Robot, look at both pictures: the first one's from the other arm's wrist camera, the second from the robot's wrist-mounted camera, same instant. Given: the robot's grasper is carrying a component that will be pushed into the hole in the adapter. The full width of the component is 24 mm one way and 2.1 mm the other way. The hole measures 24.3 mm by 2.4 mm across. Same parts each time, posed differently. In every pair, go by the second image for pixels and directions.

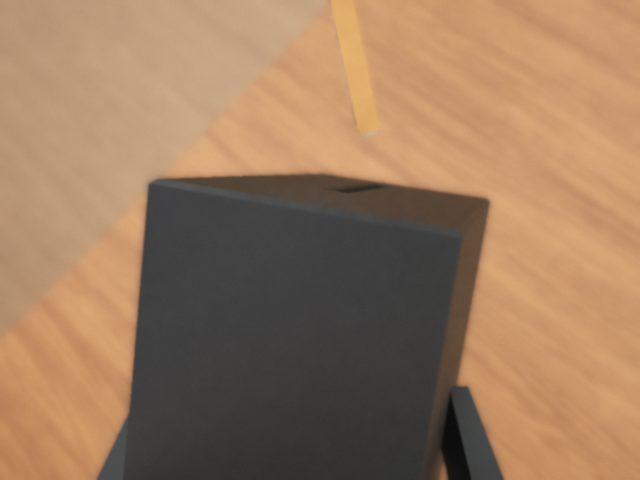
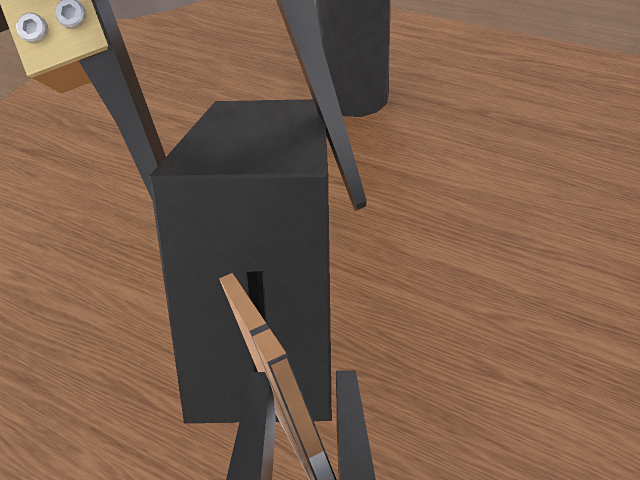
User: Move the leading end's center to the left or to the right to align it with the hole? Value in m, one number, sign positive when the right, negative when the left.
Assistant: 0.0007

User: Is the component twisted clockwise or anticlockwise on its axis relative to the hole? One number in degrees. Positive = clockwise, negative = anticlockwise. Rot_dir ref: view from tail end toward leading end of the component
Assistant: -16

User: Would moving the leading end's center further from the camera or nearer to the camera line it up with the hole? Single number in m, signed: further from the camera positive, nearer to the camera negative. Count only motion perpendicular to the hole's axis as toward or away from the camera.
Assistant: 0.0035

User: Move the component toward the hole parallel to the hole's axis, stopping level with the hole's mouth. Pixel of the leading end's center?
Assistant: (258, 319)

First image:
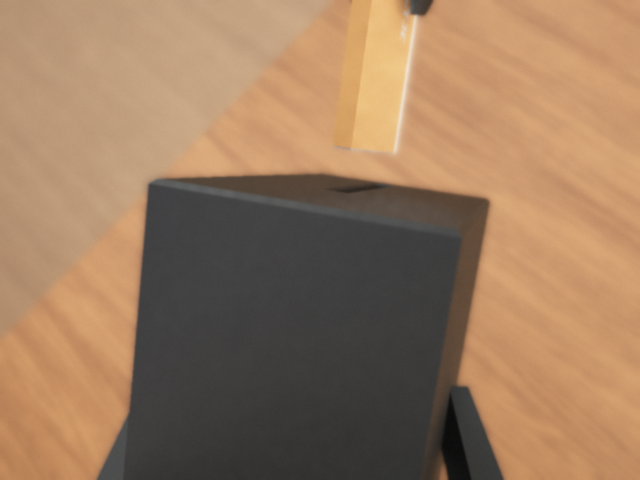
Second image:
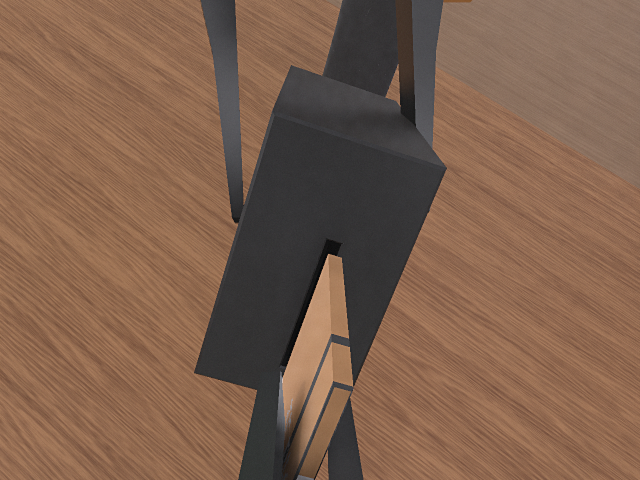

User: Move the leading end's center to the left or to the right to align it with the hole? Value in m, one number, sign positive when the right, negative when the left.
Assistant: -0.0001

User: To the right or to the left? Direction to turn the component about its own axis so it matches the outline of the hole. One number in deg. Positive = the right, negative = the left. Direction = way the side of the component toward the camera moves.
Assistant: 0

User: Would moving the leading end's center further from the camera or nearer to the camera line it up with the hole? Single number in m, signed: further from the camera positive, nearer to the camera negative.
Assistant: 0.0000

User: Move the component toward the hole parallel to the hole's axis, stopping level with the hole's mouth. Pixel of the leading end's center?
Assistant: (310, 308)

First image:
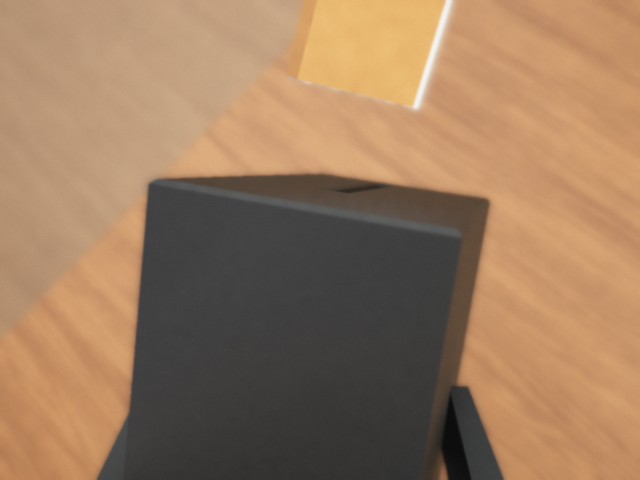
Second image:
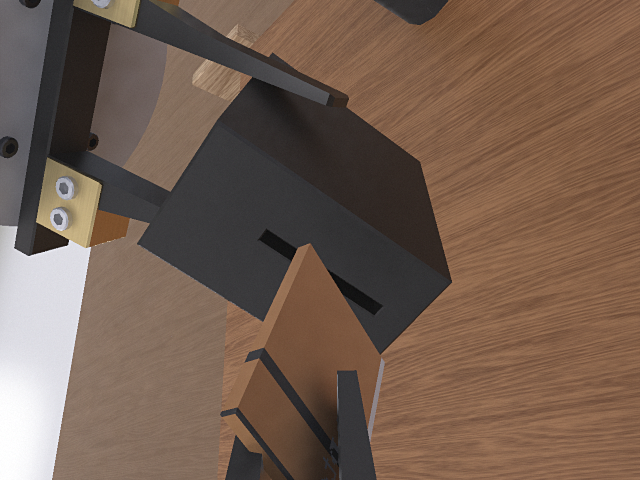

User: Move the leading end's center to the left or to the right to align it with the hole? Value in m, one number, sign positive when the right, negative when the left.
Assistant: -0.0039

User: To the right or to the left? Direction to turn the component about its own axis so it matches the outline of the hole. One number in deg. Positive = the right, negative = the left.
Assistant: -25

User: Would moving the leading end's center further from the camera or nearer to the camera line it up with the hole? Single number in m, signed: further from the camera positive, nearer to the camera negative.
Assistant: 0.0013

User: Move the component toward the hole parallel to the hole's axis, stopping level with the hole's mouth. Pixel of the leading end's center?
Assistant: (345, 270)

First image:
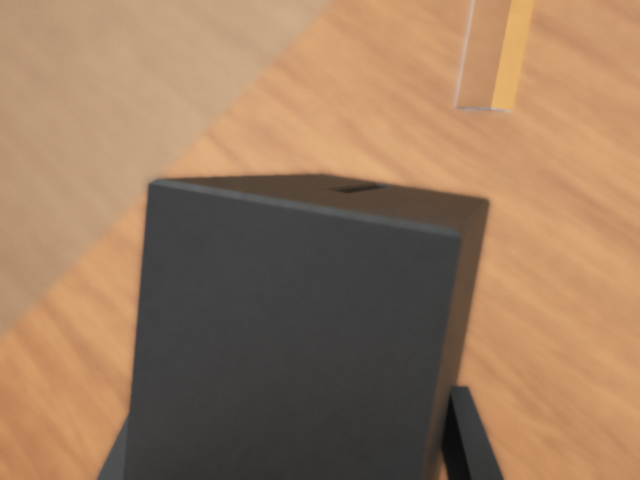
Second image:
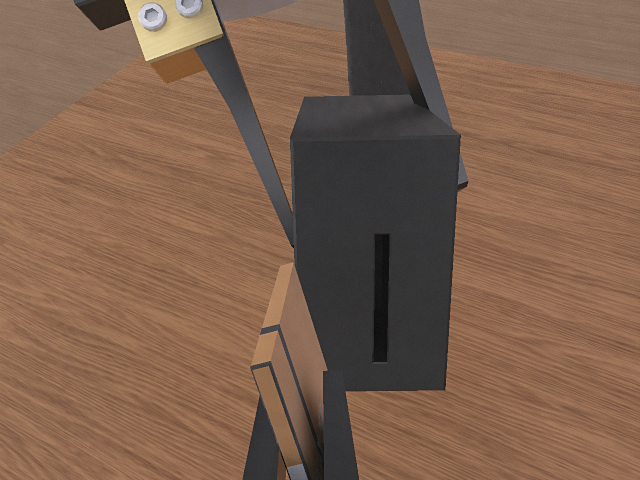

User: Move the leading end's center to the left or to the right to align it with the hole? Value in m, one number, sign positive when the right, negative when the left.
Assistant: 0.0122

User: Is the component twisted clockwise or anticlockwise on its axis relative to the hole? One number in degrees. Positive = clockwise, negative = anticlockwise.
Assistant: -15

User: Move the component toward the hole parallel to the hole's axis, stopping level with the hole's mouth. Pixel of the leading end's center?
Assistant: (311, 303)

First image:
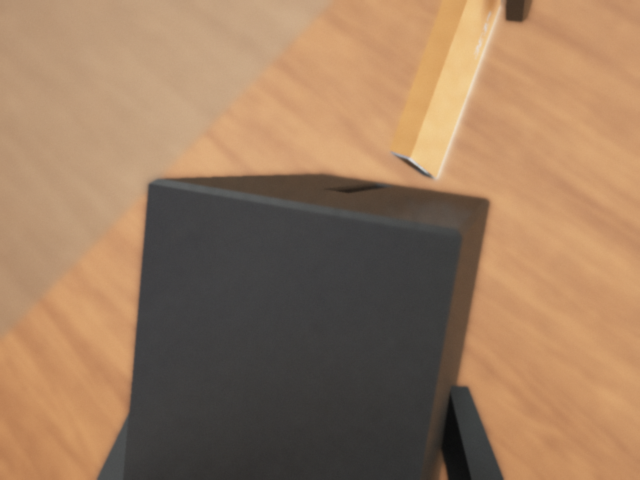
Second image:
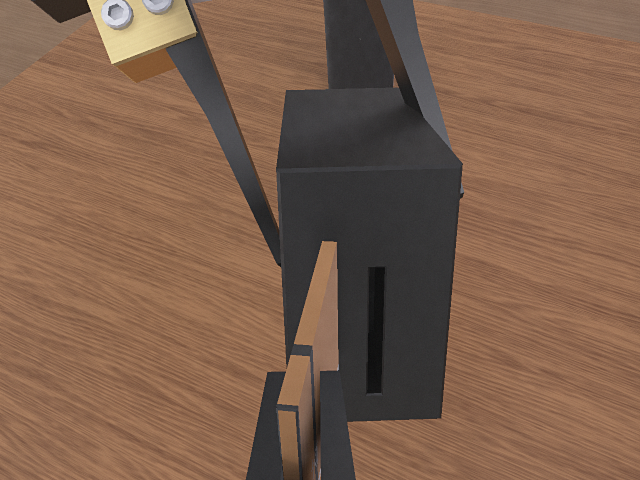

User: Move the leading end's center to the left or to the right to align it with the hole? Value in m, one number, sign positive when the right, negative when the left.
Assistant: 0.0063

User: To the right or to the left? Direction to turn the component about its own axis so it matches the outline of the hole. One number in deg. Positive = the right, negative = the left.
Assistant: 0

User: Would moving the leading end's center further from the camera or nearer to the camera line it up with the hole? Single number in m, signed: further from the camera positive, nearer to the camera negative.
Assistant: 0.0082

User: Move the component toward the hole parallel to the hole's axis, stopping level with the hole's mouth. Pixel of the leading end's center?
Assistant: (330, 297)
